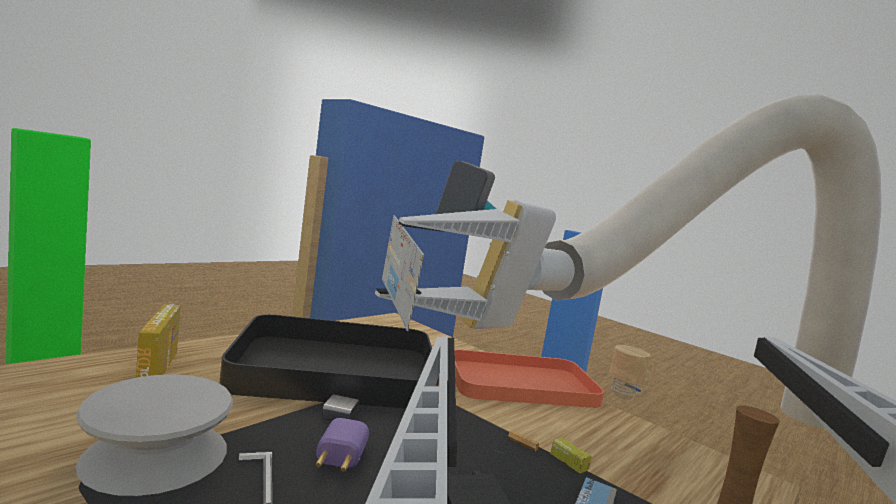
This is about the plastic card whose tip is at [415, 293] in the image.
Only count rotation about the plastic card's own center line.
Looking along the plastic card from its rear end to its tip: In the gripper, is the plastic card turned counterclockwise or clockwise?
Clockwise
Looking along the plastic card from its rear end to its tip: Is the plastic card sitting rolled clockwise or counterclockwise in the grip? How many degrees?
Clockwise, 8°
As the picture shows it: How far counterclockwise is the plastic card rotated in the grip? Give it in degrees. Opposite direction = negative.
8
